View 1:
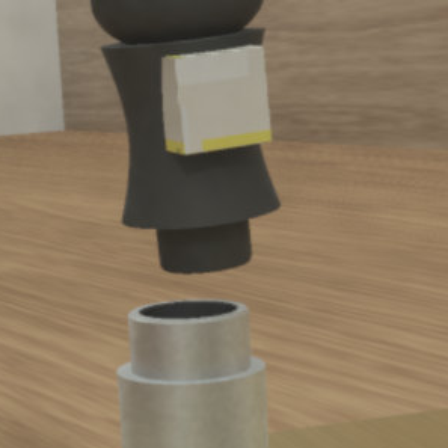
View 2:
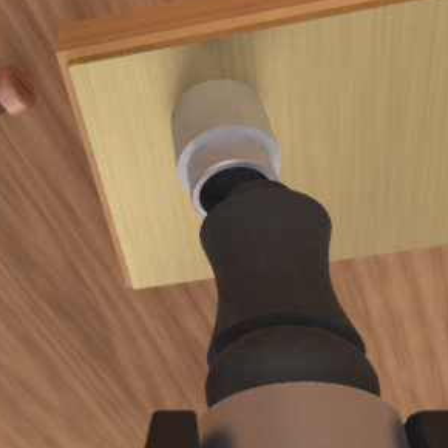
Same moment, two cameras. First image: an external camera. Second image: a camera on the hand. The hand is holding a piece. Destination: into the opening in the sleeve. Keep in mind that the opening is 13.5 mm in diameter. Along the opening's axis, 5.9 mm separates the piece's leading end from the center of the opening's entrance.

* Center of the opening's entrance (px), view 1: (188, 309)
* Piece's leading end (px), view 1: (206, 263)
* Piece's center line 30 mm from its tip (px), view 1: (183, 47)
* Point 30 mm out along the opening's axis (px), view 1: (177, 91)
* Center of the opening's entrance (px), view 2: (235, 194)
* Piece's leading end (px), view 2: (259, 204)
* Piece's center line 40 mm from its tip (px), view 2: (293, 414)
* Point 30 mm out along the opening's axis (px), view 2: (265, 323)
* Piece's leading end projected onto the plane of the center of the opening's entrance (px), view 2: (253, 183)
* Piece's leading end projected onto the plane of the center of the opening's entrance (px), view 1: (208, 304)
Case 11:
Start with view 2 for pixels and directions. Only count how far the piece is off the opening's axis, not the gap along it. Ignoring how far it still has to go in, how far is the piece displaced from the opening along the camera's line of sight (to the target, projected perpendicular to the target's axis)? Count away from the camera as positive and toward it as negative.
-1.9 mm
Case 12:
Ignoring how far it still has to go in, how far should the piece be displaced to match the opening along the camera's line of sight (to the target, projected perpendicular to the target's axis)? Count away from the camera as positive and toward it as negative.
+1.9 mm
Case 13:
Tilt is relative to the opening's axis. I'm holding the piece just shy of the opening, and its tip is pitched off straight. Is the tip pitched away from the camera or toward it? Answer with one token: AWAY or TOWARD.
TOWARD
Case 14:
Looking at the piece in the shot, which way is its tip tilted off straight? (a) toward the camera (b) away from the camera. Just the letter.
a
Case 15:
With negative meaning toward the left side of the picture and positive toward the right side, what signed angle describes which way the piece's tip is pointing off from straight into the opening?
+4°
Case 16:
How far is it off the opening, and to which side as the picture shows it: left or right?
3.9 mm to the right
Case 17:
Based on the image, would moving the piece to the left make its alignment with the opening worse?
No
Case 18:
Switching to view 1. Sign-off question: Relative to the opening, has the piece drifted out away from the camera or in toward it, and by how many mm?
Out away from the camera, 3.3 mm
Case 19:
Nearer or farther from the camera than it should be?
farther
